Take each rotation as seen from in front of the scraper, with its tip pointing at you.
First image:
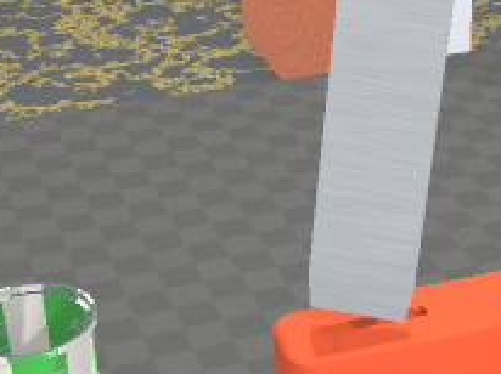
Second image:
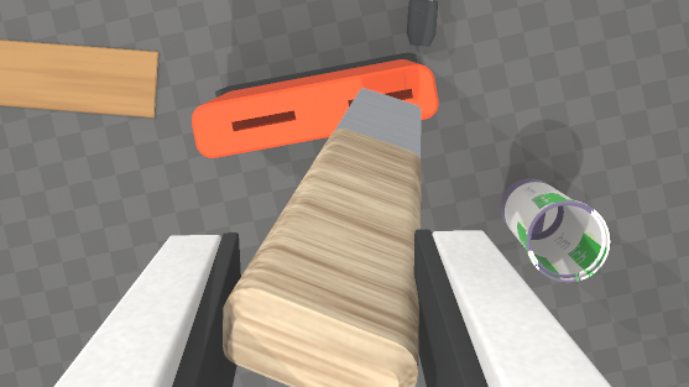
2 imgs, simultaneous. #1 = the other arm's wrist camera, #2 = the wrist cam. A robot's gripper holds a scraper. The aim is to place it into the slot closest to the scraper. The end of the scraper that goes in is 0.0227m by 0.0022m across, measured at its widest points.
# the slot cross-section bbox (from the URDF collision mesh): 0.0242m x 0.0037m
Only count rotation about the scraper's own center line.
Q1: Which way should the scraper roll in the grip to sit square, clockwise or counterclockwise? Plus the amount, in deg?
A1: clockwise, 18°
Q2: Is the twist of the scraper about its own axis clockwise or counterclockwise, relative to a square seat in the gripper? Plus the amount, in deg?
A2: counterclockwise, 18°
